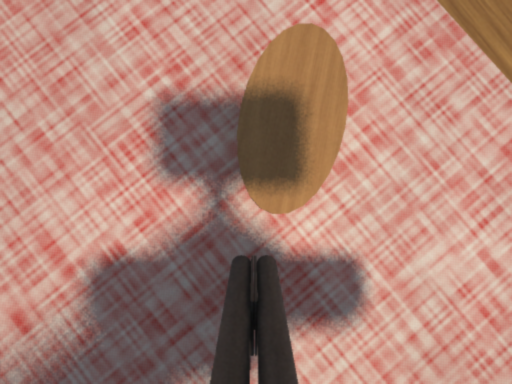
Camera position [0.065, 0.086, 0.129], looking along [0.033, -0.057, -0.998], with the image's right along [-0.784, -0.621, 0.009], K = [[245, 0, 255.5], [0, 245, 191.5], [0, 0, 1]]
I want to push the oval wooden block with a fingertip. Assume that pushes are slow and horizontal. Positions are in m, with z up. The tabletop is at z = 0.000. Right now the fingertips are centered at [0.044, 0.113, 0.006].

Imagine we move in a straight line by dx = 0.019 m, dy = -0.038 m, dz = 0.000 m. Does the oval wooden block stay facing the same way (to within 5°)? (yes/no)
yes
